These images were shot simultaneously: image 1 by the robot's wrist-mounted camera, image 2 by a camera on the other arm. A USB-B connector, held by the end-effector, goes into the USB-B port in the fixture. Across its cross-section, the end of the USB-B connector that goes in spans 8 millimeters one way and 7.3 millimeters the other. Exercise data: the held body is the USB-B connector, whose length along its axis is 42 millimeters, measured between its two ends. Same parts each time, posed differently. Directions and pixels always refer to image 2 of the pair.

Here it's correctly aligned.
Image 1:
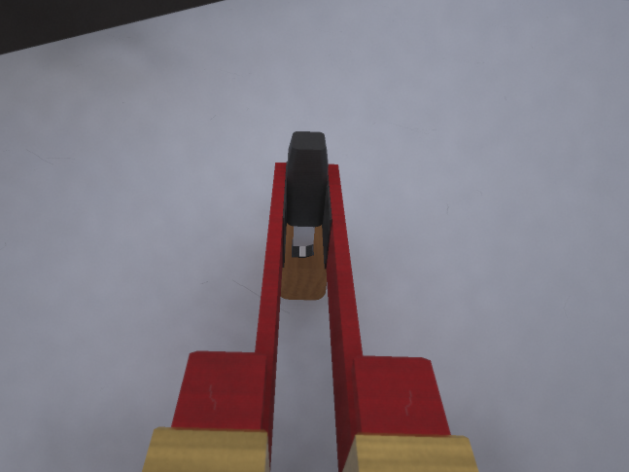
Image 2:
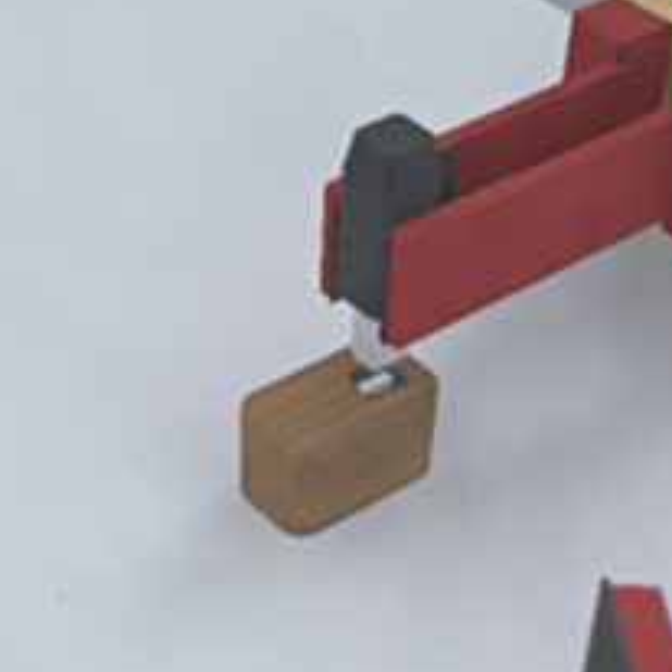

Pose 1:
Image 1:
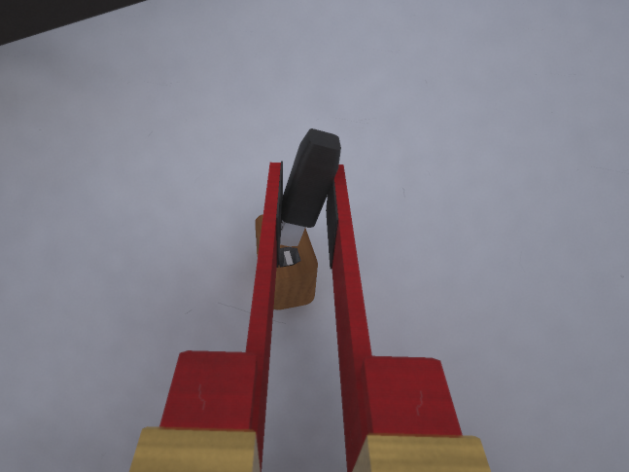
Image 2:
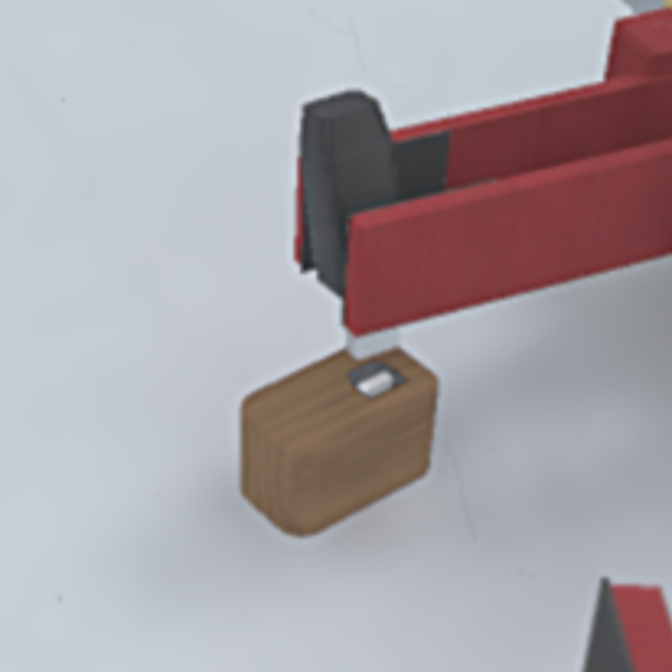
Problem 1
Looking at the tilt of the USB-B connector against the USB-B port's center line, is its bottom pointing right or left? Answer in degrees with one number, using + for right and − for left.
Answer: 10
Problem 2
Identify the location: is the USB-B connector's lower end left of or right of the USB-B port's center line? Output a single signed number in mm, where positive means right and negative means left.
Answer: -1
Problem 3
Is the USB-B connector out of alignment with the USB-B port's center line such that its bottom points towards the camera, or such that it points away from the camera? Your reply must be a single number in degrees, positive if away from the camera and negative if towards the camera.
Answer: -11
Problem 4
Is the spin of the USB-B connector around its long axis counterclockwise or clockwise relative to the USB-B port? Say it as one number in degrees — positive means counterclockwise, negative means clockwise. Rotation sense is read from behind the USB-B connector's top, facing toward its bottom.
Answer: -14
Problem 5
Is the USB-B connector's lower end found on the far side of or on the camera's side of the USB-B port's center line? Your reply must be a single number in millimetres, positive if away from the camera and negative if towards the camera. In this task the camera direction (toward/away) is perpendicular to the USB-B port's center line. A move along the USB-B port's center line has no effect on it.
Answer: -1

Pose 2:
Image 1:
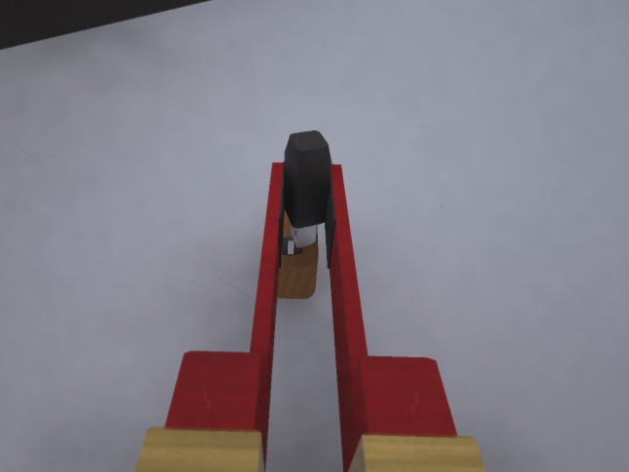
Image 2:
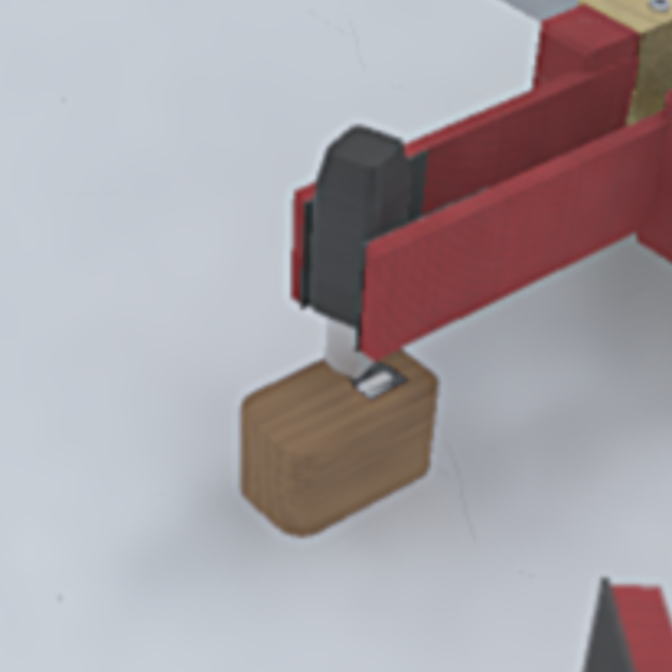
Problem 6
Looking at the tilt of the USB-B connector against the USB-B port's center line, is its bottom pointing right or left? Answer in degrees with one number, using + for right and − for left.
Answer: 0
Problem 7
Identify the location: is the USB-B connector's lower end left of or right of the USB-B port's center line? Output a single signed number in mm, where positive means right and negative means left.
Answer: -4
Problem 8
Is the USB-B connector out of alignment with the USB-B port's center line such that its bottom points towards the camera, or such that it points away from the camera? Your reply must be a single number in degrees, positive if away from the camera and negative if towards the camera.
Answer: 0
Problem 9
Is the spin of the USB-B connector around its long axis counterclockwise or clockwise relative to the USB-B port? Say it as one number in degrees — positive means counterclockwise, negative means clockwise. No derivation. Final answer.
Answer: 19
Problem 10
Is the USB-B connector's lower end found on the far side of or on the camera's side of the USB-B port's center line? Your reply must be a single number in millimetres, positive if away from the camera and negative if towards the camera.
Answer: 2
